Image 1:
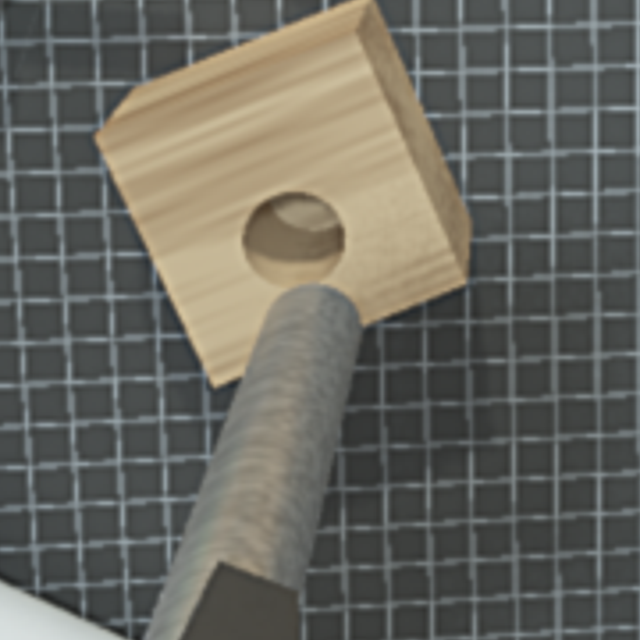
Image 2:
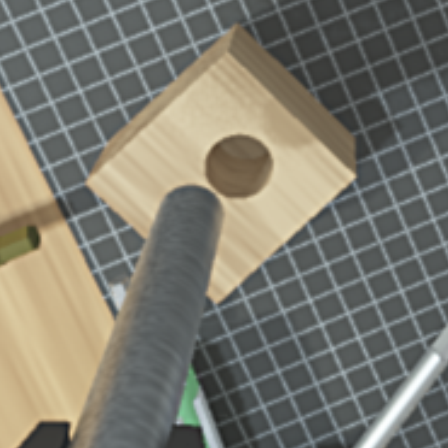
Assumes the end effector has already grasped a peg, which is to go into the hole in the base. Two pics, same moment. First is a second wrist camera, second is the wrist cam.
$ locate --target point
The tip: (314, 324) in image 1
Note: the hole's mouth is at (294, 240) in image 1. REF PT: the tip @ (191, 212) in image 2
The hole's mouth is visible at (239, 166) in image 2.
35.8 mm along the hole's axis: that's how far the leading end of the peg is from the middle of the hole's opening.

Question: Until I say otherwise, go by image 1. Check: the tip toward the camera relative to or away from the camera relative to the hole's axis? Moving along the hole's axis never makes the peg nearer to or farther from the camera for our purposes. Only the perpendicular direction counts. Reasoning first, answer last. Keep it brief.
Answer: Image 1: tip at (314, 324), hole at (294, 240)
Image 2: tip at (191, 212), hole at (239, 166)
Let g be the gap along the axis, d the offset away from image 1's camera, and s the offset to the right in image 1
s ≈ 7.7 mm
In image 1 it looks 10.7 mm out along the axis: 0.46 g + 0.89 d - 0.03 s = 10.7
In image 2 it looks 11.4 mm out along the axis: 0.46 g - 0.24 d - 0.86 s = 11.4
Solving: g = 35.9 mm, d = -6.3 mm
Answer: toward
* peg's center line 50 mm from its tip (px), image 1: (246, 548)
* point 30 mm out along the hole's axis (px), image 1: (261, 328)
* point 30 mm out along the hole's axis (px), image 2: (225, 227)
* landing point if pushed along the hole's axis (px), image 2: (213, 141)
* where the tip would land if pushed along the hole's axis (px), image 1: (345, 220)
